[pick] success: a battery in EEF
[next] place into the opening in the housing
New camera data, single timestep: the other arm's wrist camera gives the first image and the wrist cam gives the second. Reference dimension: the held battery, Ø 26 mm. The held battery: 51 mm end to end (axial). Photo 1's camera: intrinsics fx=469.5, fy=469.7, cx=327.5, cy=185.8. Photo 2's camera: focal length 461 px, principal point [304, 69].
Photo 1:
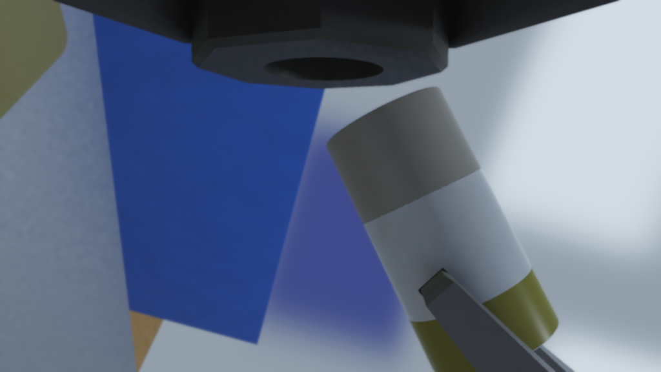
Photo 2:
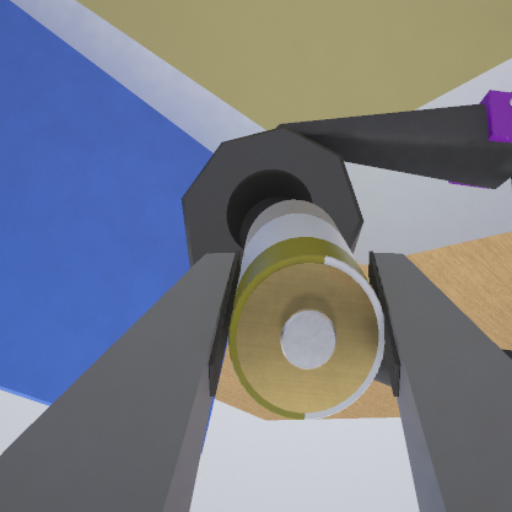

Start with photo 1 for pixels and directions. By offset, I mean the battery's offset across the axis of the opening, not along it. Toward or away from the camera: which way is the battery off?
Toward the camera
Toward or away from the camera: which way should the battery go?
Away from the camera
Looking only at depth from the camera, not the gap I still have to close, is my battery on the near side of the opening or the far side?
It's on the near side.
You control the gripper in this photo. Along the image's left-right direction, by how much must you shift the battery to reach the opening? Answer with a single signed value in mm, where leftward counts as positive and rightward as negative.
+12.7 mm
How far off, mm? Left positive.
-12.7 mm
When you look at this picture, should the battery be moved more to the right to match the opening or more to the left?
left
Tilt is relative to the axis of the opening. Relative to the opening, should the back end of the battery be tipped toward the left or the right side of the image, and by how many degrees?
Toward the left side, 26 degrees
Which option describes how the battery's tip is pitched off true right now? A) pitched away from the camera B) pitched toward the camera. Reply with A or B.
A
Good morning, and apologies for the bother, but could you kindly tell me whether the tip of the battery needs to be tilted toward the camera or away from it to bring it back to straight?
Toward
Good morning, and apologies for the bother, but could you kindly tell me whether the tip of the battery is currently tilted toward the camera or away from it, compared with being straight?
Away
